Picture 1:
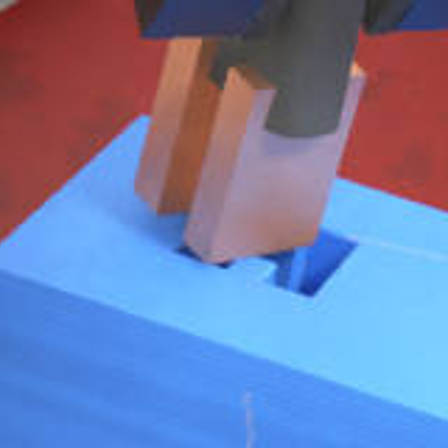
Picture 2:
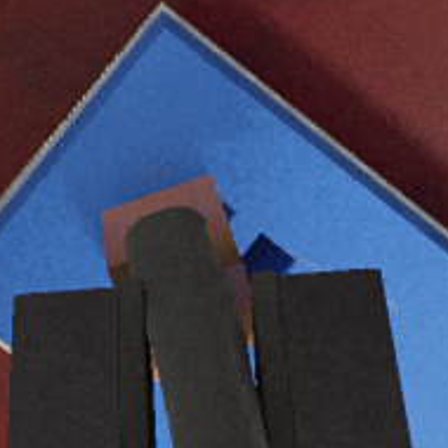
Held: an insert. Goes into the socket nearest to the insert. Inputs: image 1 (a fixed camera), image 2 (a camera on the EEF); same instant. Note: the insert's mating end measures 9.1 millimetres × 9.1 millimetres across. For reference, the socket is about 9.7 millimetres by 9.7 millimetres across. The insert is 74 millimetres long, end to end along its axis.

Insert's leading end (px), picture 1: [222, 220]
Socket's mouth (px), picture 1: [269, 245]
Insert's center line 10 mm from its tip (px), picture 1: [258, 92]
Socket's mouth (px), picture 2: [209, 270]
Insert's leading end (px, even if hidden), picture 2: [174, 243]
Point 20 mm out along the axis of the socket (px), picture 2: [221, 339]
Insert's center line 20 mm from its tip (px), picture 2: [196, 338]
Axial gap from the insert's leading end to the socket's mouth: 0.7 mm
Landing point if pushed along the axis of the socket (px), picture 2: [174, 241]
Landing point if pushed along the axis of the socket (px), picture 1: [220, 229]

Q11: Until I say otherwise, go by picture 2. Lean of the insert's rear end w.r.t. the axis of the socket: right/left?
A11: Right

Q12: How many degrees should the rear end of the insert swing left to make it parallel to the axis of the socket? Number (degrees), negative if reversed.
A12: 3.1

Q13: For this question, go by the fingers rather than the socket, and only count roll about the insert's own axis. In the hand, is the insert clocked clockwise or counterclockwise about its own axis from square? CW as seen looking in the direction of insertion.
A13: Counterclockwise

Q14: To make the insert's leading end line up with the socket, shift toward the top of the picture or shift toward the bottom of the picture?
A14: Down

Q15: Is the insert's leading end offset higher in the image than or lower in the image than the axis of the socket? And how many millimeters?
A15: 2.3 mm higher

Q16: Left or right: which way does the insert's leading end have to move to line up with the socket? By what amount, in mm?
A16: 2.8 mm right

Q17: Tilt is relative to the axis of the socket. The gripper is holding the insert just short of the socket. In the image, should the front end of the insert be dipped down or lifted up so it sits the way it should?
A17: down

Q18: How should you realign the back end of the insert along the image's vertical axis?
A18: Tilt it up

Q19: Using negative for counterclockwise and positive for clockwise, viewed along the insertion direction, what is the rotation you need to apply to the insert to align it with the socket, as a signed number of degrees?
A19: -32.0°

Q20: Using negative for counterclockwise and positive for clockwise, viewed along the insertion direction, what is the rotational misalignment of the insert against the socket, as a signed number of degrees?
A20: +32.0°

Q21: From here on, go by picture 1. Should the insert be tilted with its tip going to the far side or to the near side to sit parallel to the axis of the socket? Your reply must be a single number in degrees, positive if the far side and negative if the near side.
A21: -4.2

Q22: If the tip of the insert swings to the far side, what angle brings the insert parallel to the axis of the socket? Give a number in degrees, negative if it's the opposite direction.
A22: -4.2
